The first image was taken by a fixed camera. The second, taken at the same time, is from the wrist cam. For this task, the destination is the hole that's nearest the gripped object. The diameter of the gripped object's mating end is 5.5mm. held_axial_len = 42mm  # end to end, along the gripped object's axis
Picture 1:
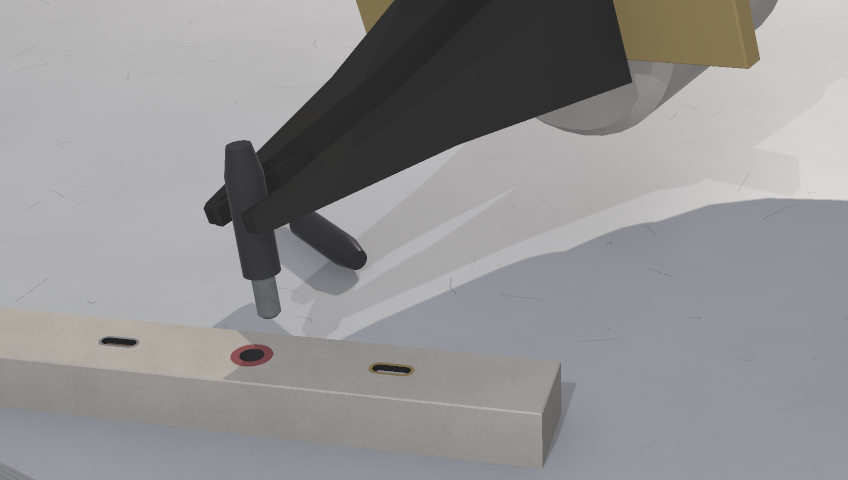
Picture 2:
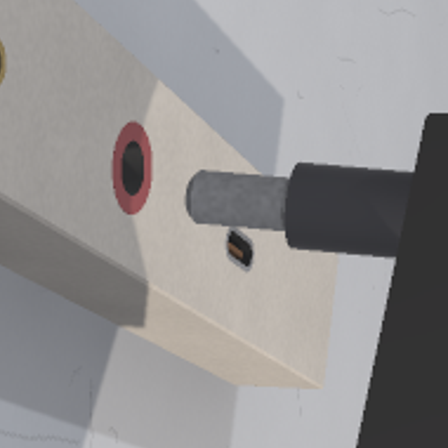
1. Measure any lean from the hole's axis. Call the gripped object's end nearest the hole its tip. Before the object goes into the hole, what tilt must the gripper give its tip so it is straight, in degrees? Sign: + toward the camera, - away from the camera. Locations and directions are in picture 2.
-5°
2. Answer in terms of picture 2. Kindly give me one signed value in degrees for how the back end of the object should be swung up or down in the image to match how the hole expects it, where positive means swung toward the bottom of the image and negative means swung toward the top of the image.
-4°
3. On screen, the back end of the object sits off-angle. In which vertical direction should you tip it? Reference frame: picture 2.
Up
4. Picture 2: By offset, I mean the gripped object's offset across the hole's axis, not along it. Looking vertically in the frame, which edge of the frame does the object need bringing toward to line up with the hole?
The top edge
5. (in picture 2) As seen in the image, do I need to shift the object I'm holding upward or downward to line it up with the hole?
upward
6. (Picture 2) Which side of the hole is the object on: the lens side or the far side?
the lens side
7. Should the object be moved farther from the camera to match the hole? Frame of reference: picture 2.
Yes
